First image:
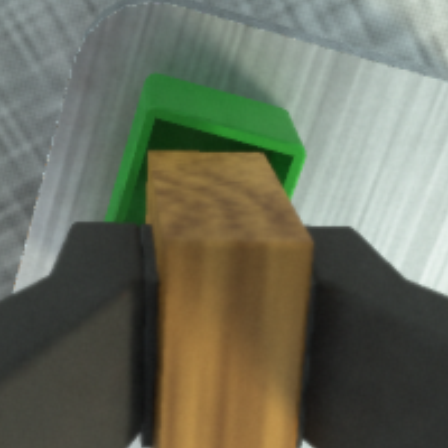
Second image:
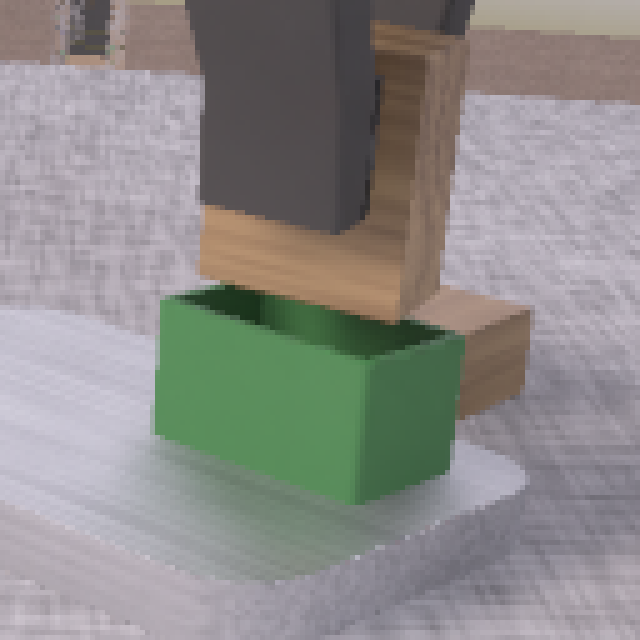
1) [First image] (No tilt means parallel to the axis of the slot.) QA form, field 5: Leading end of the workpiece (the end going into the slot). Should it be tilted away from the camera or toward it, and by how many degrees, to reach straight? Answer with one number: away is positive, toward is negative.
-2°
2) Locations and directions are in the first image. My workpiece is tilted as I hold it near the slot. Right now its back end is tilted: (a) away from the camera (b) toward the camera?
b
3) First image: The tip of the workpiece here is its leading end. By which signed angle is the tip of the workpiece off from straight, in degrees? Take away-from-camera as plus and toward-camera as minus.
+2°
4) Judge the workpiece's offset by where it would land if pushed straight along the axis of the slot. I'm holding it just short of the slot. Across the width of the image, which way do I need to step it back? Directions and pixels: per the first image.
To the left.
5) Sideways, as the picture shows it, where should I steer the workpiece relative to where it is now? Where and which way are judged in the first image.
Further left
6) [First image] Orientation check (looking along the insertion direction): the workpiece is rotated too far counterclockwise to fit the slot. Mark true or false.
True
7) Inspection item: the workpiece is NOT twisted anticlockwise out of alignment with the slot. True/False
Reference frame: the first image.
False
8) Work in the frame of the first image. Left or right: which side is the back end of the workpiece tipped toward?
Right
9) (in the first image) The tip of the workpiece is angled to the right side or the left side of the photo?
It is angled to the left side.
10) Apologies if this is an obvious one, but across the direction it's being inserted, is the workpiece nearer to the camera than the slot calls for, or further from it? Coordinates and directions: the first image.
nearer
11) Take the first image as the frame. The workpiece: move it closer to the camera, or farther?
Farther
